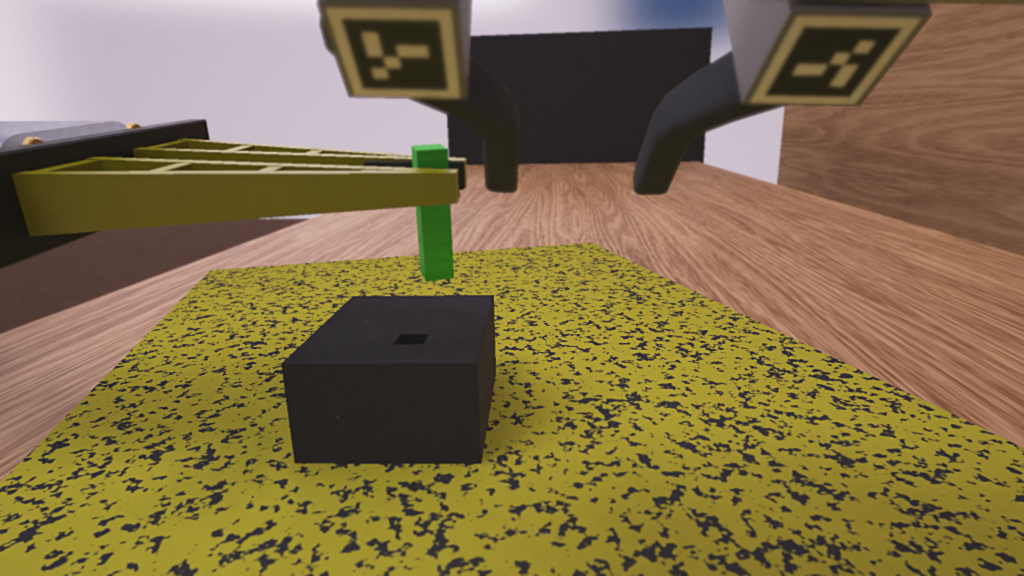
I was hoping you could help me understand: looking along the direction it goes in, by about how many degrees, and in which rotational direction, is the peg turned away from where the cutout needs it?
21° counterclockwise
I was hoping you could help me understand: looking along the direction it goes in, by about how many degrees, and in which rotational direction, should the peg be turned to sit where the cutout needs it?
21° clockwise
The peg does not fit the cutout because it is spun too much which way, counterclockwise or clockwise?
counterclockwise
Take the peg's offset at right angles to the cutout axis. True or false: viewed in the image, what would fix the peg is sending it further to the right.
False
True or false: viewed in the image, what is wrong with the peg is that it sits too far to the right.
True
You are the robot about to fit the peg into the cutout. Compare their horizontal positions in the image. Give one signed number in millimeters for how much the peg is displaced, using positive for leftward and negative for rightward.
-7.9 mm
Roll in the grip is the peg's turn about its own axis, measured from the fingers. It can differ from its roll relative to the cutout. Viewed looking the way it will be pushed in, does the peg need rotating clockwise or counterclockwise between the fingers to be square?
clockwise
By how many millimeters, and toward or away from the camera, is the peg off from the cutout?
9.6 mm toward the camera.
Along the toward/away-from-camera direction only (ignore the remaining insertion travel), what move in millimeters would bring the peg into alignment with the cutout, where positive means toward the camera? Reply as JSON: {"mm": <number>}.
{"mm": -9.6}
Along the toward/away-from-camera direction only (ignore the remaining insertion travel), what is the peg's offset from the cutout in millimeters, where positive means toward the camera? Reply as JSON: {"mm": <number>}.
{"mm": 9.6}
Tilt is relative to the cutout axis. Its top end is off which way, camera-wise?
Toward the camera.
